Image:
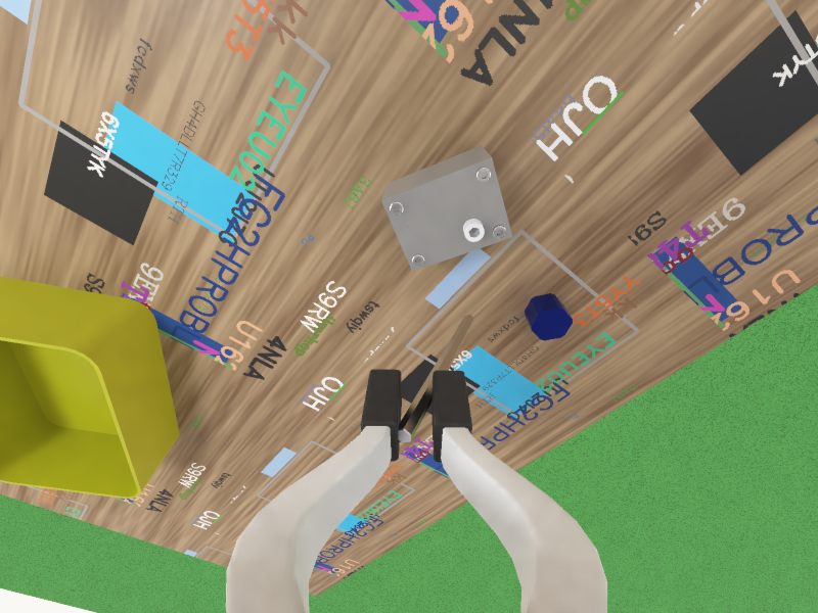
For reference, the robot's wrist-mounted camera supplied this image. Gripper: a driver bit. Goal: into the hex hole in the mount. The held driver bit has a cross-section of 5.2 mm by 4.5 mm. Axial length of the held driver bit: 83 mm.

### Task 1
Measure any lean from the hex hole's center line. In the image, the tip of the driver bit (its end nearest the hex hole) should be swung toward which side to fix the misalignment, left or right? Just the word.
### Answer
left

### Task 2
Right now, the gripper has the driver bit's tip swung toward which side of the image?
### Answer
Right

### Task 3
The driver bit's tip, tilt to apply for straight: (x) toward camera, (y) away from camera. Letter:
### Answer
x

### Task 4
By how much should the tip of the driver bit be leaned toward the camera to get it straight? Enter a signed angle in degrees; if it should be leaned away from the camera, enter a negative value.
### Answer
16°

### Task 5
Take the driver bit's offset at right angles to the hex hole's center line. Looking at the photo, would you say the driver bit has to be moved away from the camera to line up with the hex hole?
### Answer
No

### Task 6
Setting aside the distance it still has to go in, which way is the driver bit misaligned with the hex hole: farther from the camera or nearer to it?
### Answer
Farther

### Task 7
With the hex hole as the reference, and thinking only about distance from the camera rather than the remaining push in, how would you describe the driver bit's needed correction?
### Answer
Closer to the camera

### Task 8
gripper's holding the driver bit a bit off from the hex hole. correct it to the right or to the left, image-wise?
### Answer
to the right
